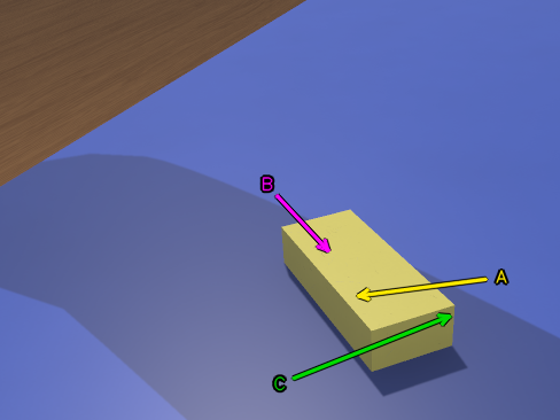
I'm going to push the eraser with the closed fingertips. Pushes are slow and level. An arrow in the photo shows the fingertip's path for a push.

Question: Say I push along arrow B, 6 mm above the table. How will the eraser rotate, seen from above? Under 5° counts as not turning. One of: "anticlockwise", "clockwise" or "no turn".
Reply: no turn
